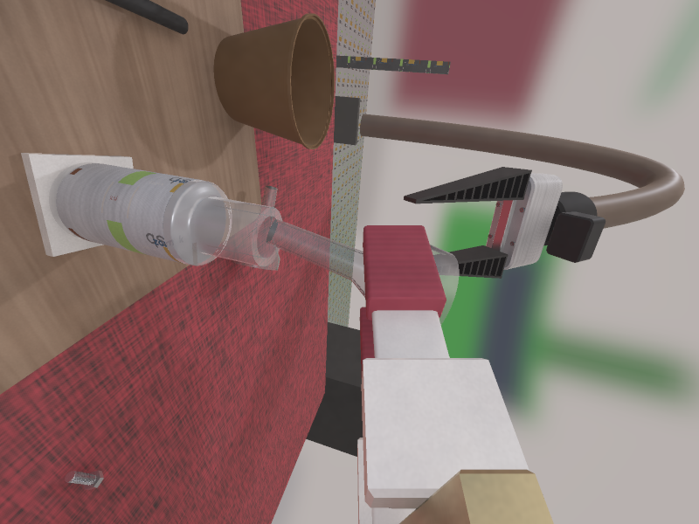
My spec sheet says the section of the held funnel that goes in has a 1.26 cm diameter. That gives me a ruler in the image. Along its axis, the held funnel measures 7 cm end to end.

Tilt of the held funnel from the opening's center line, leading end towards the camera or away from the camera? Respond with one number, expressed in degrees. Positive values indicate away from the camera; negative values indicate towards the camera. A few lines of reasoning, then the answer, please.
If it were straight, the held funnel would be seen about 62° from end-on
It's seen about 81° from end-on
Its tail end leans 81 - 62 = 19° away from the camera, so its leading end points towards the camera
Answer: -19

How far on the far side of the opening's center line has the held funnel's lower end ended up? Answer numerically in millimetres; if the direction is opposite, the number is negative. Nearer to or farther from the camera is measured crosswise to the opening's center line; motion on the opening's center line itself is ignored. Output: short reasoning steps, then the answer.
Leading end at (271, 230), opening at (269, 237)
Gap along the axis ≈ 2.0 mm
Pushed straight in, it lands at (267, 229)
Its miss has a component of 3.4 px towards the camera
Scale that way ≈ 1.25 px/mm
Offset = 3.4 / 1.25 = 2.7 mm
Answer: -2.7

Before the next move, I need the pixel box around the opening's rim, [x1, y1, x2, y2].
[257, 215, 279, 258]

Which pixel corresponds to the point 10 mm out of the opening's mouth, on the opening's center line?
(291, 241)

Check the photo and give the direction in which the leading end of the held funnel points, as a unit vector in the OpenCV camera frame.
[-0.92, -0.38, -0.12]

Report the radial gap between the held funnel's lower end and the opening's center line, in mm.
3.8
